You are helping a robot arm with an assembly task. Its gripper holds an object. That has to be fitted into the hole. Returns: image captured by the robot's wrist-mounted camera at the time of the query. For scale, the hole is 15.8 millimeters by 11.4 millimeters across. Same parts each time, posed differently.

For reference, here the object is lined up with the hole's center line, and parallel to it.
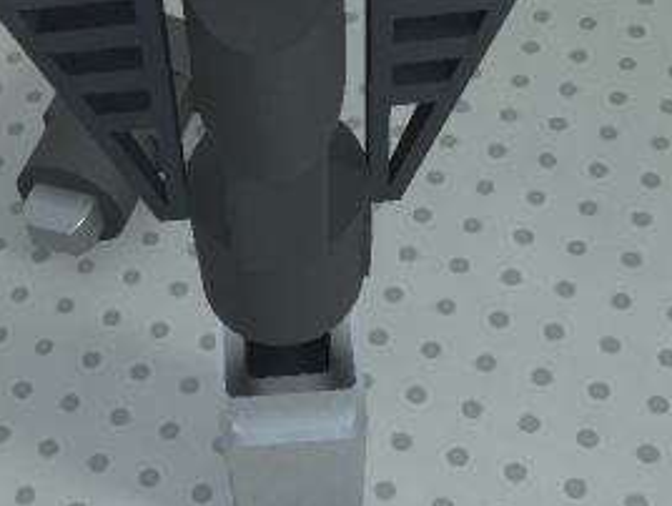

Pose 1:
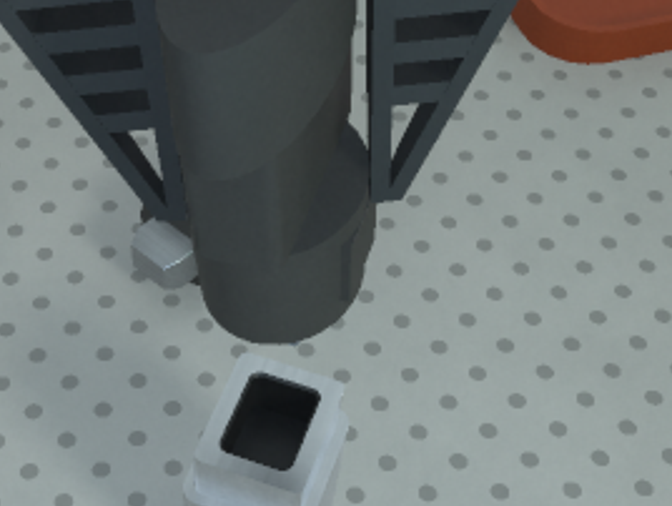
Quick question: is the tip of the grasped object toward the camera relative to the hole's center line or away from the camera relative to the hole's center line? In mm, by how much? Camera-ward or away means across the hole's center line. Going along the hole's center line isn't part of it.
2.3 mm away
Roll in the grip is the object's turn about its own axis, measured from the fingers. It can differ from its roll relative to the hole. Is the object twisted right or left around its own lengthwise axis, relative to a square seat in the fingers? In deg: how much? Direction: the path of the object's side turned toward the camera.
22° left
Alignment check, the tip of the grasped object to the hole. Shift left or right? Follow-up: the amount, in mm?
0.7 mm left
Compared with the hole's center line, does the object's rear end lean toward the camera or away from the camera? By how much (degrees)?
4° toward
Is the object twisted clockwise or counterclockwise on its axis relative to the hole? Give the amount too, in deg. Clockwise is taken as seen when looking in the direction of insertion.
0°
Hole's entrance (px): [270, 420]
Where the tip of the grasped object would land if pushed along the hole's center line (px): [276, 408]
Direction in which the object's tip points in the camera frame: [0.10, 0.45, 0.89]
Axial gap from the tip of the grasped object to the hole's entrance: 24.6 mm

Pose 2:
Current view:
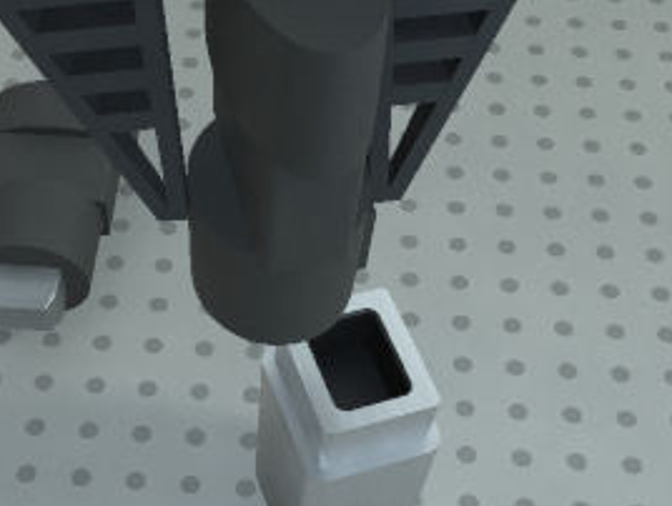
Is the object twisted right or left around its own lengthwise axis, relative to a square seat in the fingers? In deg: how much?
10° right
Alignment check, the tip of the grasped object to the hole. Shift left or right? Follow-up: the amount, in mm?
13.6 mm right
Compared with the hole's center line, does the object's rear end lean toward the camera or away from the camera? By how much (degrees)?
2° toward
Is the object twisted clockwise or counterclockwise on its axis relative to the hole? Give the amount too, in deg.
5° clockwise
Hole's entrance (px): [357, 358]
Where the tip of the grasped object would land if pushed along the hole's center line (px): [266, 354]
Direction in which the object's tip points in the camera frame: [0.00, 0.45, 0.89]
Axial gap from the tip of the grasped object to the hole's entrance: 10.6 mm

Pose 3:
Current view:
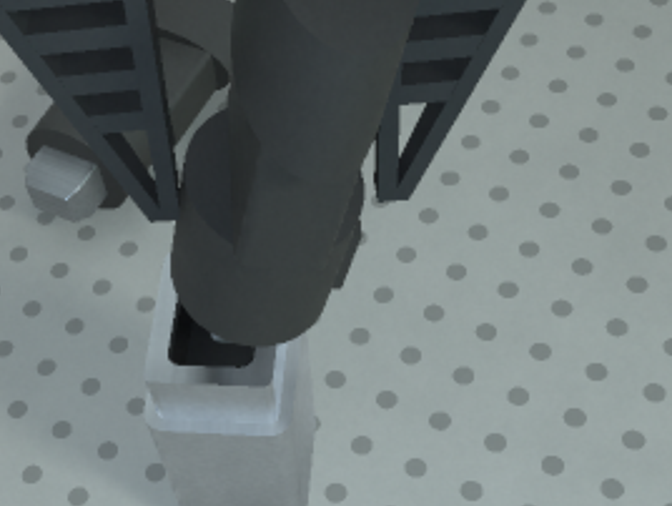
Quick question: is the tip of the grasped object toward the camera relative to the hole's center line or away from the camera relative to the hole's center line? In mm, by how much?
1.1 mm toward
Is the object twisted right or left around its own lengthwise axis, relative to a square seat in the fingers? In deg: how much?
0°
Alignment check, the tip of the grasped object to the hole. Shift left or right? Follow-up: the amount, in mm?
3.3 mm left
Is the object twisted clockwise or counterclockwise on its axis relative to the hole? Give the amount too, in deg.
9° counterclockwise
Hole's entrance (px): [216, 316]
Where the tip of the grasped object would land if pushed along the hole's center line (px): [240, 318]
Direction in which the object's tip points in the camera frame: [-0.13, 0.46, 0.88]
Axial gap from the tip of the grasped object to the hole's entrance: 1.1 mm

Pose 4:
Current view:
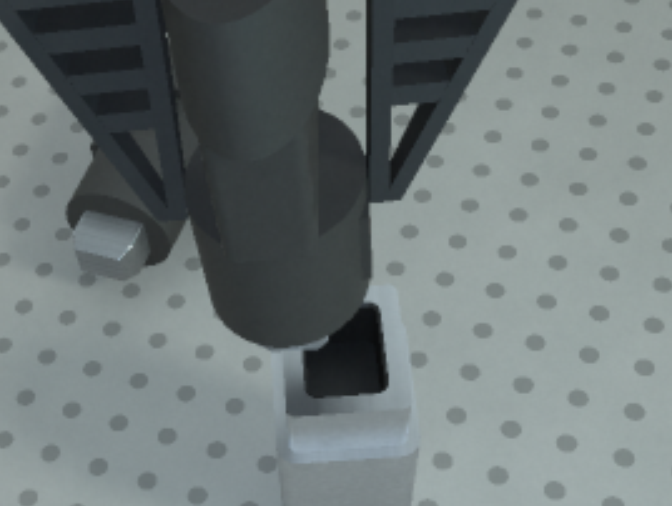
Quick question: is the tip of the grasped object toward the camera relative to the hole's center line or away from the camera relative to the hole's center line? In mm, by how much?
2.8 mm toward
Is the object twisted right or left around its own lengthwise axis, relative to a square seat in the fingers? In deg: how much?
4° left
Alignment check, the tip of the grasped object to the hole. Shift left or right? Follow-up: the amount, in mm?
6.7 mm right
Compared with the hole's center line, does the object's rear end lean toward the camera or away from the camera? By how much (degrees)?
3° away
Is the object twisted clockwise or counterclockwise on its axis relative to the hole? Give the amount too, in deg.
4° clockwise
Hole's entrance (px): [343, 348]
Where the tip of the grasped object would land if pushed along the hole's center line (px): [298, 365]
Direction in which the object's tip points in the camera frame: [0.16, 0.51, 0.84]
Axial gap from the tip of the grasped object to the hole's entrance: 11.2 mm

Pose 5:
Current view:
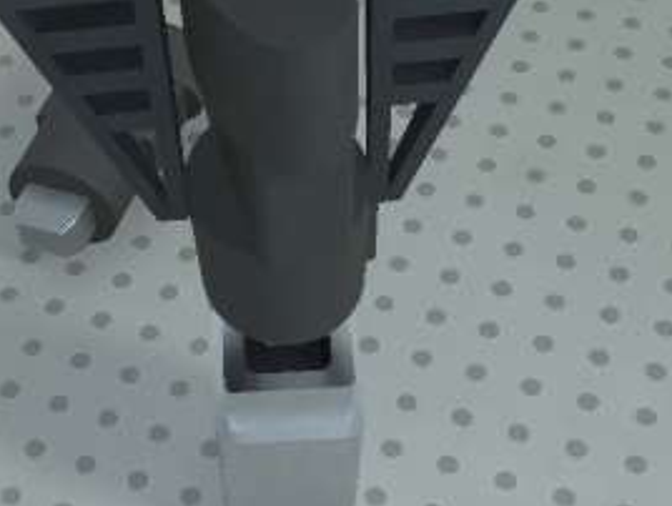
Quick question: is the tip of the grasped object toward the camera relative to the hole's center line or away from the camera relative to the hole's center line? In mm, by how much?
0.0 mm
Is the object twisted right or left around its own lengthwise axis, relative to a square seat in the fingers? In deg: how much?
13° right
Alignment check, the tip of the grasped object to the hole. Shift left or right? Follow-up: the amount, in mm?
0.0 mm
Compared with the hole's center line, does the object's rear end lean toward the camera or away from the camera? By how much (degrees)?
1° toward
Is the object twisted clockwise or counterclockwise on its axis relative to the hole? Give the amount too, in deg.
13° counterclockwise
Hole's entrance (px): [285, 323]
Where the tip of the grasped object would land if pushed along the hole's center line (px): [285, 323]
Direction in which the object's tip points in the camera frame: [0.10, 0.45, 0.89]
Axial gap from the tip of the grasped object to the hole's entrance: 2.7 mm

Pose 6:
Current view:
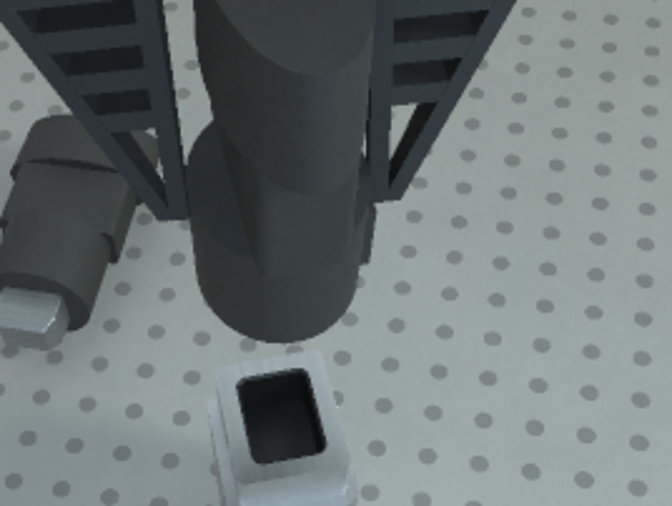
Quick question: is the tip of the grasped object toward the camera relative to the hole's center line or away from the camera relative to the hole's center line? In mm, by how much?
2.7 mm away
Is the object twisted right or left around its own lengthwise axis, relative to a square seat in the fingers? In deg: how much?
11° right
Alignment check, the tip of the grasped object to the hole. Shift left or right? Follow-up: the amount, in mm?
0.5 mm right
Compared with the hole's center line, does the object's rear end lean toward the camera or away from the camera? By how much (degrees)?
3° toward
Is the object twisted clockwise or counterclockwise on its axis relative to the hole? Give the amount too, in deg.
2° counterclockwise
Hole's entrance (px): [280, 415]
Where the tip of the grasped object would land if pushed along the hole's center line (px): [277, 401]
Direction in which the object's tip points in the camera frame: [0.05, 0.41, 0.91]
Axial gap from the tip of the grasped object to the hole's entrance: 26.2 mm

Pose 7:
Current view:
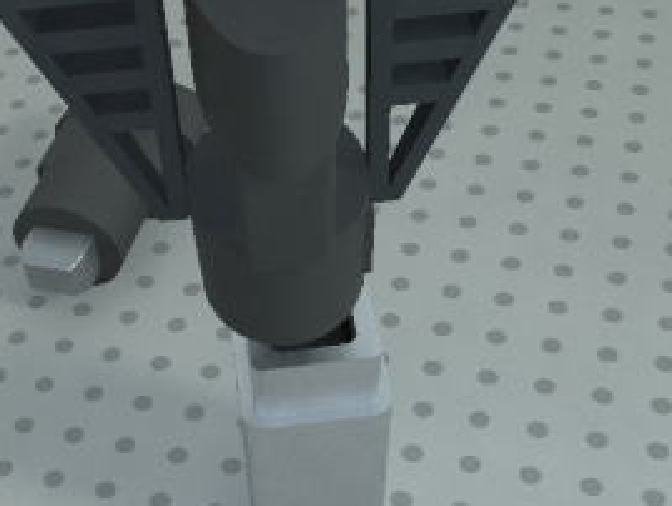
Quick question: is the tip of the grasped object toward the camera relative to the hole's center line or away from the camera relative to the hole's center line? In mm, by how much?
3.3 mm toward
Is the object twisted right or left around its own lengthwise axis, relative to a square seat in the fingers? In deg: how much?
3° right
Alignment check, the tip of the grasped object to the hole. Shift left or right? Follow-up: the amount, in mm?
3.1 mm right
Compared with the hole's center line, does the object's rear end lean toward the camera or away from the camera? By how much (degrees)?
8° toward
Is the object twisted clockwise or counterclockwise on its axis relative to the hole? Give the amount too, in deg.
1° clockwise
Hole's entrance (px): [306, 304]
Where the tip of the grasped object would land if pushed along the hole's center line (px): [285, 322]
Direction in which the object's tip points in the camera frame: [0.10, 0.45, 0.89]
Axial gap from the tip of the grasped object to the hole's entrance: 2.3 mm
